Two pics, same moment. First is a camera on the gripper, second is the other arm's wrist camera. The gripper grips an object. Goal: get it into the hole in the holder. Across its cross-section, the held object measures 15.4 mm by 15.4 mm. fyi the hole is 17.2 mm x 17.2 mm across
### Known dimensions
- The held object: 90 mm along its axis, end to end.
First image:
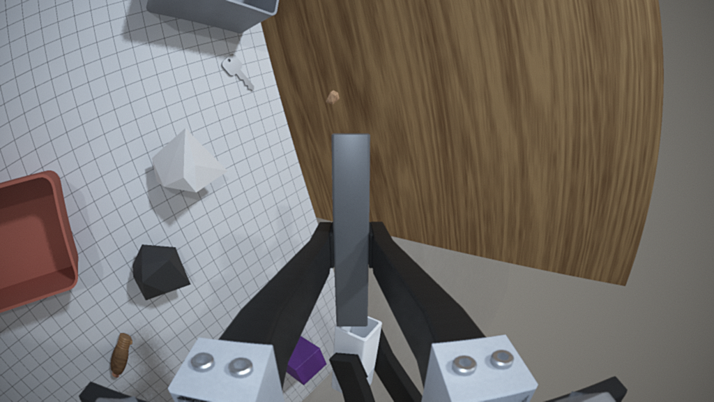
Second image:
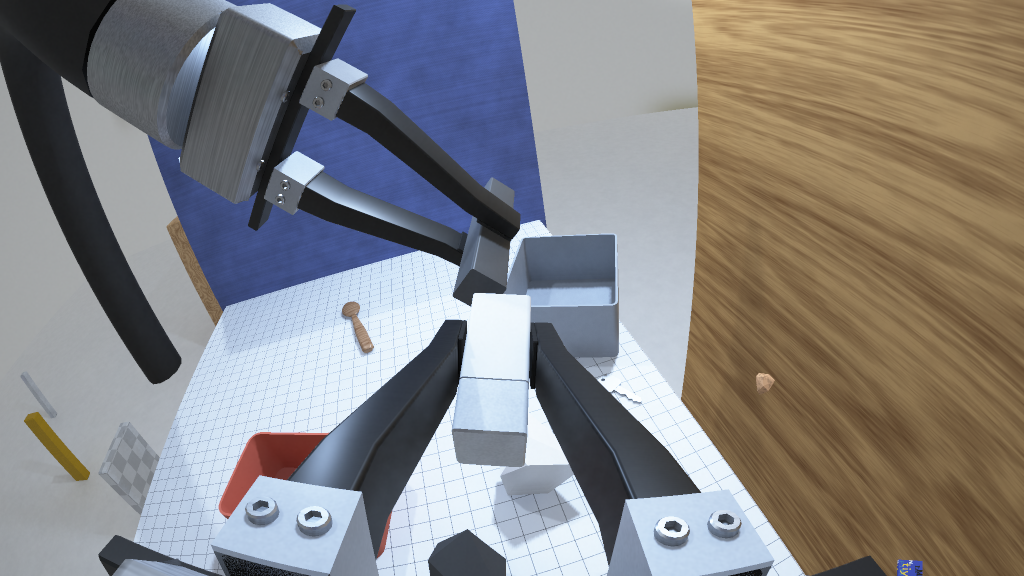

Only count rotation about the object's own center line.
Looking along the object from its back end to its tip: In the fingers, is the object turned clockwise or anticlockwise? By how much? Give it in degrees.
0°
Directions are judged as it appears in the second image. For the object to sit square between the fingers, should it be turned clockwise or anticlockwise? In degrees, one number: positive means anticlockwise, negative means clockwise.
0
